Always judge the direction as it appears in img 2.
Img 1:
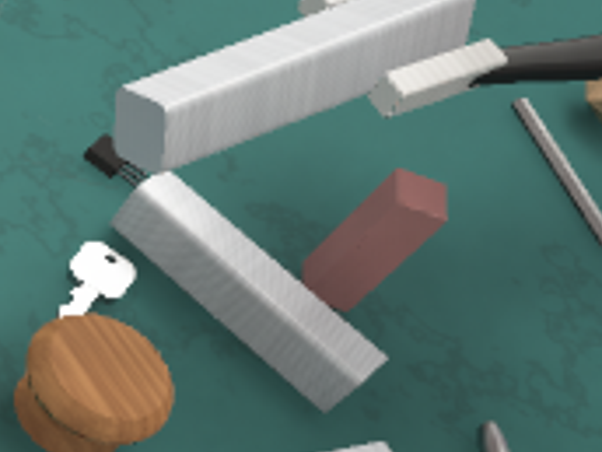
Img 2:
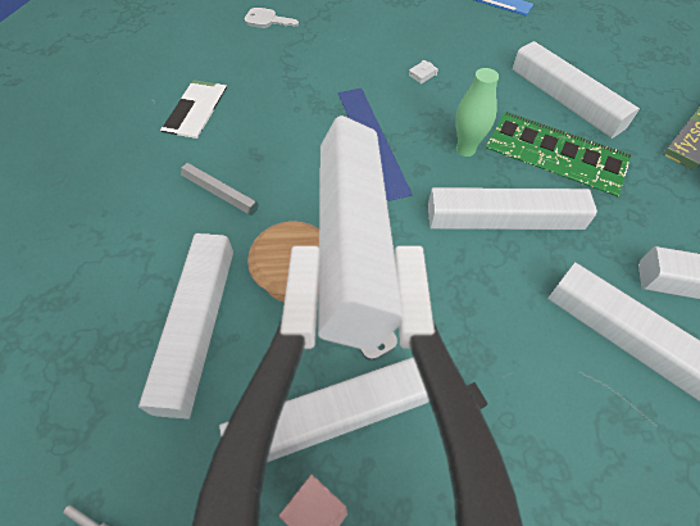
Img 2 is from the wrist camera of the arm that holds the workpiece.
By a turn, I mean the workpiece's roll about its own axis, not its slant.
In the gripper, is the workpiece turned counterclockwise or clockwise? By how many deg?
clockwise, 28°
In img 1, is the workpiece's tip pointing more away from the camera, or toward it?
toward
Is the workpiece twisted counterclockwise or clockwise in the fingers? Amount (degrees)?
clockwise, 28°
